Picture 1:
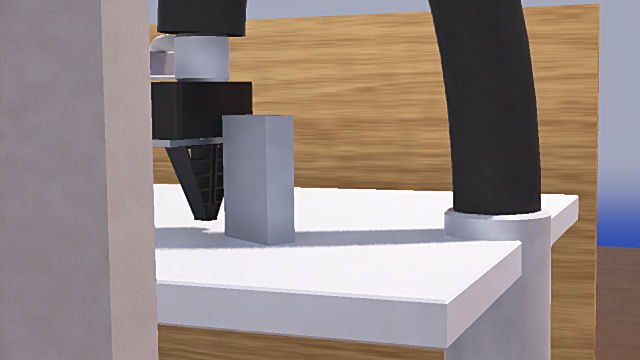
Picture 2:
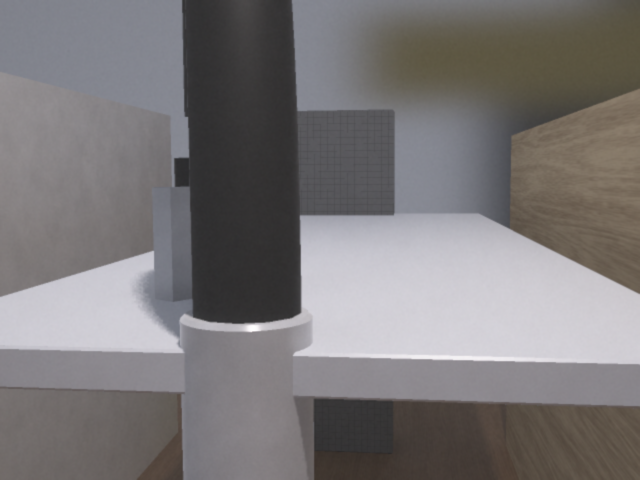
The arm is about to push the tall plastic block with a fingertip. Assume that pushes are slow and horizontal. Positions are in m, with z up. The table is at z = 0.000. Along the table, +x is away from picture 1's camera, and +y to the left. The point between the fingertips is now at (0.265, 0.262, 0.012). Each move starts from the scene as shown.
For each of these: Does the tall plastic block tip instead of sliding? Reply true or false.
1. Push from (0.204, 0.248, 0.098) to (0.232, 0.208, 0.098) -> true
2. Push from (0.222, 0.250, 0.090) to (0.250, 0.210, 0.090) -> true
